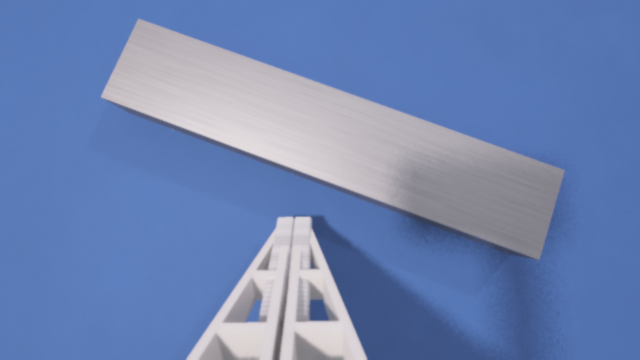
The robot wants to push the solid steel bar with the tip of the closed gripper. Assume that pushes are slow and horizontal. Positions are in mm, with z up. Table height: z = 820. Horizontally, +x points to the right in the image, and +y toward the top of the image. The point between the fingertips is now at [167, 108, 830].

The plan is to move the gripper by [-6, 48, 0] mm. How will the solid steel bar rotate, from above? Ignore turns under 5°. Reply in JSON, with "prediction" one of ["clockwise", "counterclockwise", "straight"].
{"prediction": "clockwise"}

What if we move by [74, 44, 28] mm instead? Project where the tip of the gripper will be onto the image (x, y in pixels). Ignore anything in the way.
[533, 79]
